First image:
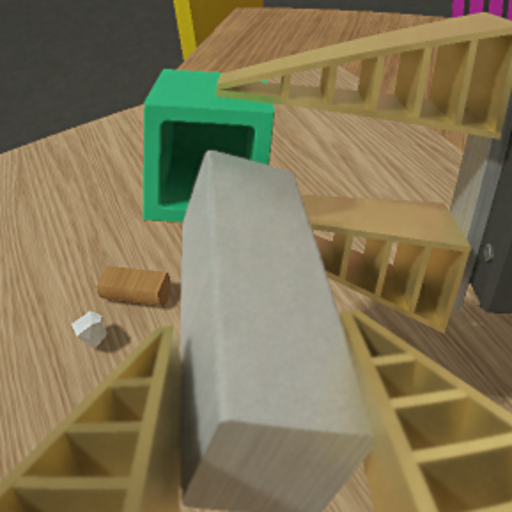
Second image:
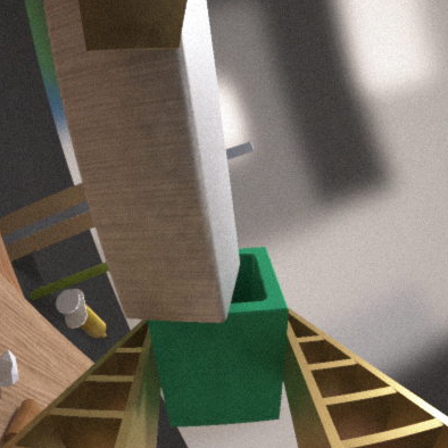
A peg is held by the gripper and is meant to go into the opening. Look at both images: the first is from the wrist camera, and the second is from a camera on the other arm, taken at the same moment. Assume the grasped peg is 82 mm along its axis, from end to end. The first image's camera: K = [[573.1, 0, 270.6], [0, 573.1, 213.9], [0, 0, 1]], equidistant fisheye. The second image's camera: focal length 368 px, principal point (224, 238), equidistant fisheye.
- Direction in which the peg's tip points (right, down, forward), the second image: [0.12, 0.87, 0.48]
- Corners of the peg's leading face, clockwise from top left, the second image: (155, 261), (240, 260), (225, 322), (122, 318)
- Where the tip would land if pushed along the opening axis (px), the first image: (237, 196)
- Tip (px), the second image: (185, 287)
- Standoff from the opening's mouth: 3 mm
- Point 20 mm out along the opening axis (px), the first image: (202, 200)
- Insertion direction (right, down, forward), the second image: [0.04, 0.90, 0.43]
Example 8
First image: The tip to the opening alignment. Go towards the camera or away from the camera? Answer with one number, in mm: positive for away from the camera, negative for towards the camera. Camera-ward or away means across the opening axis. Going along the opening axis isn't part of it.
-8
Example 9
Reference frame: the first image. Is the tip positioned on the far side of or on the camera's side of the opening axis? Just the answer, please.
Far side
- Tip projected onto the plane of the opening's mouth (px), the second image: (186, 297)
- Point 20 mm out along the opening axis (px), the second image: (210, 206)
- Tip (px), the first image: (237, 200)
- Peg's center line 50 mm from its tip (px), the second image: (142, 72)
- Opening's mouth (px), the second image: (214, 277)
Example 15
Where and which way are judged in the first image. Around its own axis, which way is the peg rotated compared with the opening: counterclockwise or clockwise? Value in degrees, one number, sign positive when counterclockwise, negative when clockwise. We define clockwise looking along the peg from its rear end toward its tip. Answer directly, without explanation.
-13.8
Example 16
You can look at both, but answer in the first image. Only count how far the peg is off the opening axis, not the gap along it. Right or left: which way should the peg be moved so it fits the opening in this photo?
left
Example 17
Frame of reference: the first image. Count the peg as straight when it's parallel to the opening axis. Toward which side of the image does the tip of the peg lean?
Left
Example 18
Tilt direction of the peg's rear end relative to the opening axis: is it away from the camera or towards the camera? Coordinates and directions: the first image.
Away
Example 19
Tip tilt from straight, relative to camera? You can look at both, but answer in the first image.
5.1° toward the camera.
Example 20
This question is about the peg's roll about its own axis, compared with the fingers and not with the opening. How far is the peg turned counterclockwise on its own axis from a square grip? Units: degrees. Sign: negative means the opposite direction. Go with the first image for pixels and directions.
-22.6
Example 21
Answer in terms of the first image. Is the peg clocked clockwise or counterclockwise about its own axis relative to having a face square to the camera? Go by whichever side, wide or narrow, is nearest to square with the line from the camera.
Clockwise
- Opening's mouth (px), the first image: (205, 168)
